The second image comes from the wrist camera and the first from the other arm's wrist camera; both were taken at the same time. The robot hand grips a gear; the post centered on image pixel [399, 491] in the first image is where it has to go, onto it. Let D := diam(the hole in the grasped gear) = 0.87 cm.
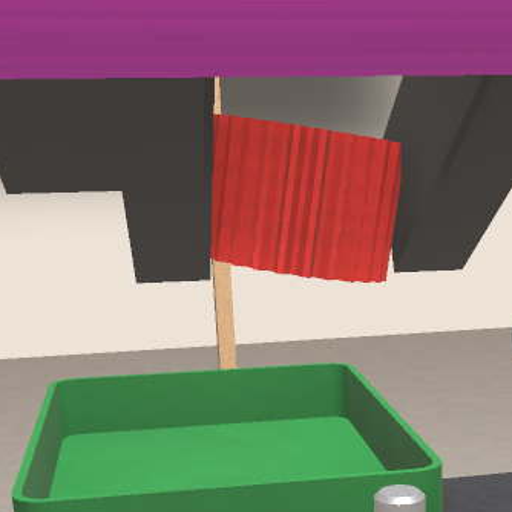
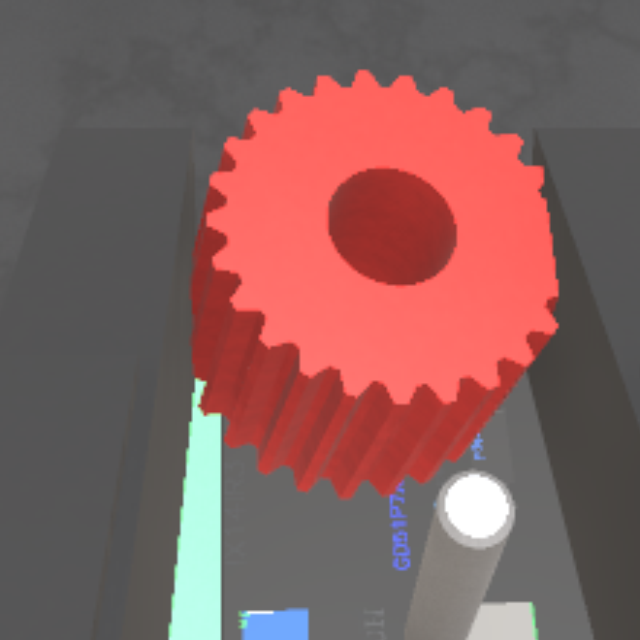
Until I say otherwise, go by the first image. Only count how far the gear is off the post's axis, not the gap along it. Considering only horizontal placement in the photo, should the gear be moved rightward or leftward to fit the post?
It should be moved rightward.
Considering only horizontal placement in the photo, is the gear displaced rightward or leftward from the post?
It's displaced leftward.
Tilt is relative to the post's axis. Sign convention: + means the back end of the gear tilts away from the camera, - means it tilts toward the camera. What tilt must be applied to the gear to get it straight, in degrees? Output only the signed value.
-2
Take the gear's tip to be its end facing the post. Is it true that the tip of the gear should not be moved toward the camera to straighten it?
Yes
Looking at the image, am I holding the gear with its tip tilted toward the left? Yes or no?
Yes
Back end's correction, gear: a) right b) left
b
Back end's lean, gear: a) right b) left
a
